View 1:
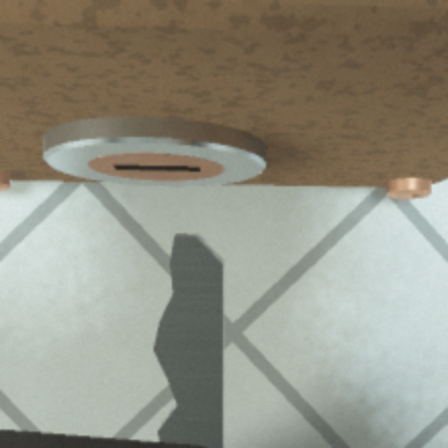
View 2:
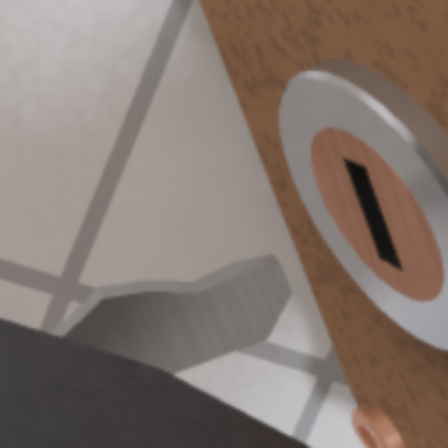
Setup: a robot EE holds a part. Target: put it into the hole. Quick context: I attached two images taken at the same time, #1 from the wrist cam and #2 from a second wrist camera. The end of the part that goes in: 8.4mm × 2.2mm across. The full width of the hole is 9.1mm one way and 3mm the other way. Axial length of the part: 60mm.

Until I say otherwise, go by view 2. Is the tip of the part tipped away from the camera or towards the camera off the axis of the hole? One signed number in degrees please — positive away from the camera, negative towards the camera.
-13
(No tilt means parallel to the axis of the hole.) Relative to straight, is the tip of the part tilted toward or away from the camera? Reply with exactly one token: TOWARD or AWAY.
TOWARD
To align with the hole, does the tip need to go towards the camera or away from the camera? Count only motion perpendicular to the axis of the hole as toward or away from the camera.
Towards
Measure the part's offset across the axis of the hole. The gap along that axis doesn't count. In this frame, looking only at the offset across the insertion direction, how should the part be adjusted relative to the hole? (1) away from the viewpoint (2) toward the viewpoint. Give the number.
2
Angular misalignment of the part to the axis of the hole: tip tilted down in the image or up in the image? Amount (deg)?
Down, 7 deg
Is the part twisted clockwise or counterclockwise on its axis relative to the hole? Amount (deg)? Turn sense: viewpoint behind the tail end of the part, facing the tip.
Counterclockwise, 3 deg
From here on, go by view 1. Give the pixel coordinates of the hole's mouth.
[157, 167]
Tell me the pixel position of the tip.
[186, 235]
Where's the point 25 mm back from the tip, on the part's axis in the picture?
[189, 438]
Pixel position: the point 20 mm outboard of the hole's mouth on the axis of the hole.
[157, 355]
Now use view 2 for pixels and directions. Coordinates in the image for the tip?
[282, 273]
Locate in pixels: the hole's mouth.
[373, 214]
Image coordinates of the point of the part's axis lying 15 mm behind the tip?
[99, 343]
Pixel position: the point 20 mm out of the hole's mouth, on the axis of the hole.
[136, 342]
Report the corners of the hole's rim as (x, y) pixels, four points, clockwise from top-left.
[342, 156], [366, 166], [404, 272], [380, 259]
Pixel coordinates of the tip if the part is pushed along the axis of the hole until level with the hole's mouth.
[357, 233]
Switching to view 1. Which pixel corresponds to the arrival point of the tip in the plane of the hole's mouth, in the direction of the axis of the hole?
[186, 174]
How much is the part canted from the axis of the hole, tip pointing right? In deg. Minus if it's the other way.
-1
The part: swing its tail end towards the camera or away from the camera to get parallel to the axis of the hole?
Towards
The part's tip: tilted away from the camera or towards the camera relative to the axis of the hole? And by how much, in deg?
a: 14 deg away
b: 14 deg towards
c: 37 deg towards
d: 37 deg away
b
